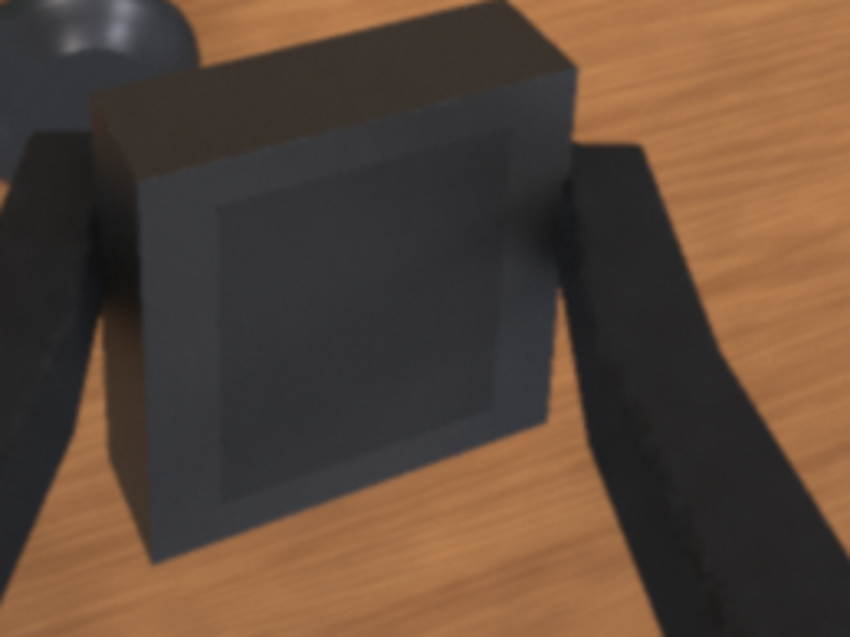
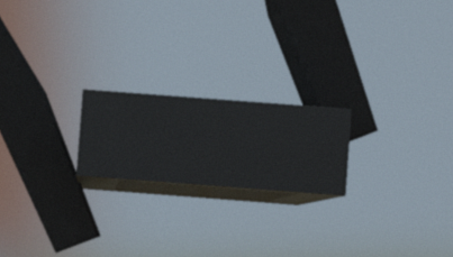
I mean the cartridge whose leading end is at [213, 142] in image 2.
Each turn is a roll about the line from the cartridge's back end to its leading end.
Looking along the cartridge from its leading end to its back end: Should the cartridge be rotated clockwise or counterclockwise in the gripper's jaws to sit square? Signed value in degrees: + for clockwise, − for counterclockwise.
-25.2
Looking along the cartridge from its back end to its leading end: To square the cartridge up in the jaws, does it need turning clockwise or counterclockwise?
clockwise
